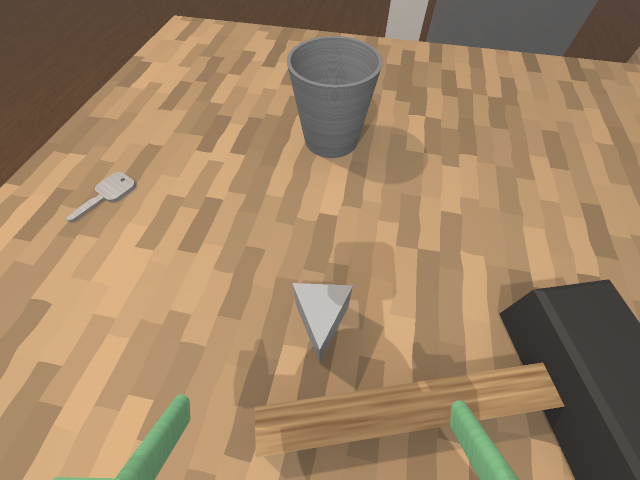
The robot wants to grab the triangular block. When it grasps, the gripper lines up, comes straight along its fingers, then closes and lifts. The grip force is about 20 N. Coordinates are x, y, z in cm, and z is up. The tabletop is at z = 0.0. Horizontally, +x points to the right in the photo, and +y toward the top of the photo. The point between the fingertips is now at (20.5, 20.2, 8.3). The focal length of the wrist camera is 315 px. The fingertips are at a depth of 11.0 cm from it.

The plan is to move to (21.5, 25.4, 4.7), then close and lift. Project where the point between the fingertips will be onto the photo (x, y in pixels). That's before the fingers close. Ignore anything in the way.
(338, 304)

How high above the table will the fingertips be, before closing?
4.7 cm

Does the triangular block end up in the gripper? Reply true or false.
false
